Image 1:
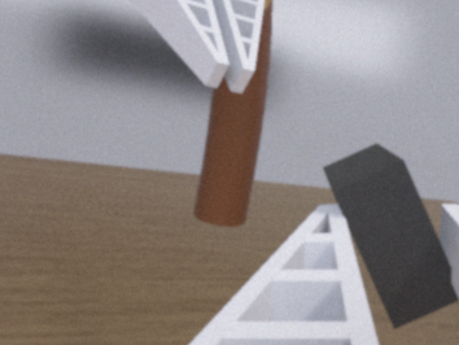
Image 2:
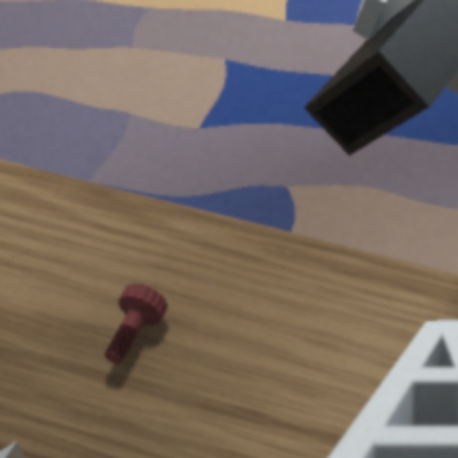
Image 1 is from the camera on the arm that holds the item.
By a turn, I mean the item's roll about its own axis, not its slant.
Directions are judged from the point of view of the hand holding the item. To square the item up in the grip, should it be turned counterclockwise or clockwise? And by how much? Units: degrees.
Clockwise, 24°

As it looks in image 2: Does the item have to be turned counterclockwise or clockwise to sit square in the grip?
Counterclockwise

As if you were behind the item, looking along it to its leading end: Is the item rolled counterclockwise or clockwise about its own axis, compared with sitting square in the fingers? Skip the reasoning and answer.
Counterclockwise

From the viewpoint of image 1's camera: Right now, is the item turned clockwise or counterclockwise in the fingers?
Counterclockwise
